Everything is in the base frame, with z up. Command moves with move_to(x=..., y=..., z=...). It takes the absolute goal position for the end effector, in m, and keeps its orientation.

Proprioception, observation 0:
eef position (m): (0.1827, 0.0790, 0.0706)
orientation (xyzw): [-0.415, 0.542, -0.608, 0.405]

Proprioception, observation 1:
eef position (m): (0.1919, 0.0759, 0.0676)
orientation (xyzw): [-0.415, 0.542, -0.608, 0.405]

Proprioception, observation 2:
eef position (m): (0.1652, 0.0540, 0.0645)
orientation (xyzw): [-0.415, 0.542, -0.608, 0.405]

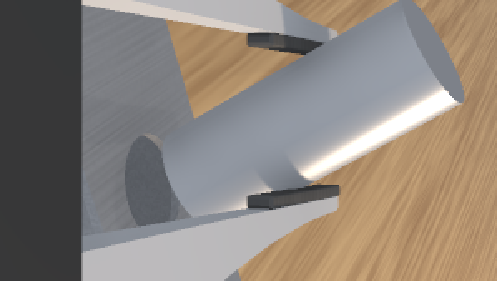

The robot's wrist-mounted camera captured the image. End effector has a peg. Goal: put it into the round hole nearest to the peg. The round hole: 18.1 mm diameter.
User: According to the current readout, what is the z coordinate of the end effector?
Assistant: 0.0645 m
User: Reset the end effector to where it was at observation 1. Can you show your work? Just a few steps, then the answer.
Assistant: Now at (0.1652, 0.0540, 0.0645)
Move by (0.0267, 0.0219, 0.0031)
x: 0.1652 + 0.0267 = 0.1919
y: 0.0540 + 0.0219 = 0.0759
z: 0.0645 + 0.0031 = 0.0676
Answer: move_to(x=0.1919, y=0.0759, z=0.0676)
